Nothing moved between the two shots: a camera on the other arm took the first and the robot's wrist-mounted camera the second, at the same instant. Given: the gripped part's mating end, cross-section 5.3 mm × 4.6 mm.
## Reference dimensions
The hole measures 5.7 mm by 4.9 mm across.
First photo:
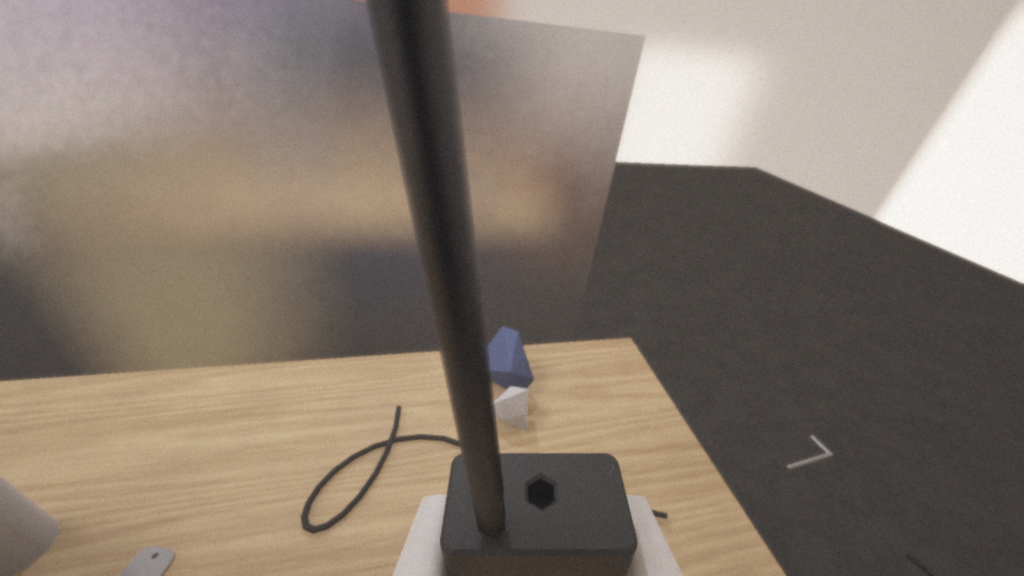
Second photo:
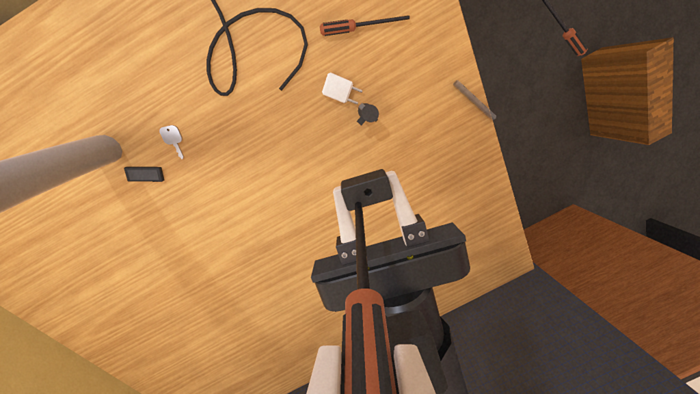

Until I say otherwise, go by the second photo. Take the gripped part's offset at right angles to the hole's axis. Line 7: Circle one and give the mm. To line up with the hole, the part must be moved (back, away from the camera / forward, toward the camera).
Forward, toward the camera, 6.7 mm

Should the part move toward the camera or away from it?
toward

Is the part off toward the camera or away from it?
away

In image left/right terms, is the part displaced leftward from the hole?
Yes

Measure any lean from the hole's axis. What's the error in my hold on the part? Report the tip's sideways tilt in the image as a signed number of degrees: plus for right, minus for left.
3°

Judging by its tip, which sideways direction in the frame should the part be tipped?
Left
